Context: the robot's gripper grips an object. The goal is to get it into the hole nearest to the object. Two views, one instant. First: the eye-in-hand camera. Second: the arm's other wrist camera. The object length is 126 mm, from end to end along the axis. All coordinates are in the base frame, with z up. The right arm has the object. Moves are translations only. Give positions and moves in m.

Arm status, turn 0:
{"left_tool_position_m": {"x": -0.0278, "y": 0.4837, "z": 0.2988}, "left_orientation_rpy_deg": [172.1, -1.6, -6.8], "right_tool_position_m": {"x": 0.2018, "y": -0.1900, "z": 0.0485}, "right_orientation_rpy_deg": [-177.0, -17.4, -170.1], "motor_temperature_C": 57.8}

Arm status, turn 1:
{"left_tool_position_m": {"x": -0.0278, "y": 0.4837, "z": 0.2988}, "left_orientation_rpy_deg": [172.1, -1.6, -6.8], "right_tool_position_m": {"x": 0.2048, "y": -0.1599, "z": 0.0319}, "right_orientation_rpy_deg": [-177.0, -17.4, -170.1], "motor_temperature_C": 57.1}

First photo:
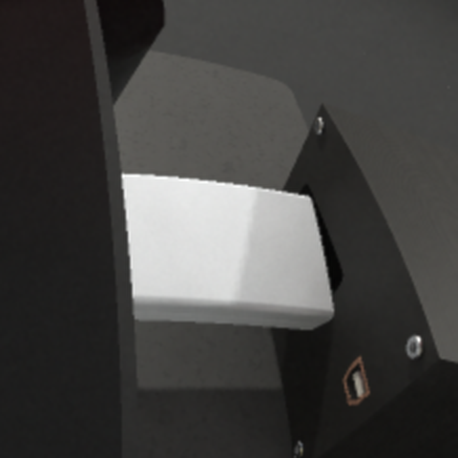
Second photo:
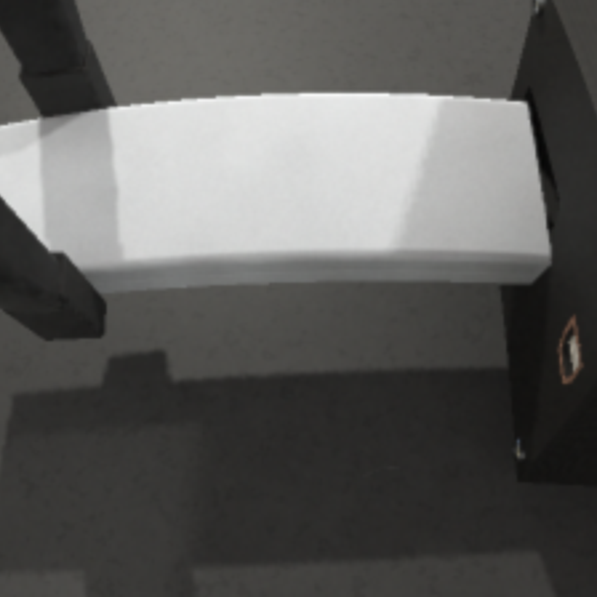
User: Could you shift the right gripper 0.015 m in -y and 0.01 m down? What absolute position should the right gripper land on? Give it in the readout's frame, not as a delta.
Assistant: {"x": 0.2048, "y": -0.1749, "z": 0.0219}
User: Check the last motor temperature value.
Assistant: 57.1 C
